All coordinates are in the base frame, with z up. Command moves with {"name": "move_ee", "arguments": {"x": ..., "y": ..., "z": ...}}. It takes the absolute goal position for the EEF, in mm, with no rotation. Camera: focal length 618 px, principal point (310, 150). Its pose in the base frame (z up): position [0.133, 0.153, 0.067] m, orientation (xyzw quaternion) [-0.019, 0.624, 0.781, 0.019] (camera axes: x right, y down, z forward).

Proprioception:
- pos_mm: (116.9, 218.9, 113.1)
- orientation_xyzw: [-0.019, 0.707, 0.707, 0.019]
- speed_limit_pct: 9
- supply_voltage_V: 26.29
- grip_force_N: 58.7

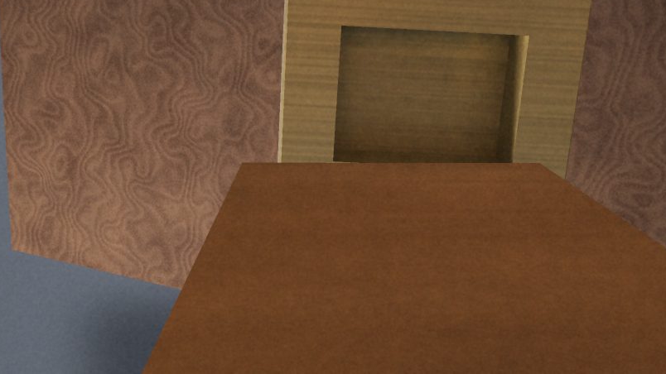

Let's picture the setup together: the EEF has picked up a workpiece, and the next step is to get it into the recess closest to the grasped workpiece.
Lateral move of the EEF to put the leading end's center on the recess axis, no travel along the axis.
{"name": "move_ee", "arguments": {"x": 96.1, "y": 218.9, "z": 92.4}}

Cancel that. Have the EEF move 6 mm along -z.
{"name": "move_ee", "arguments": {"x": 116.9, "y": 218.9, "z": 107.1}}
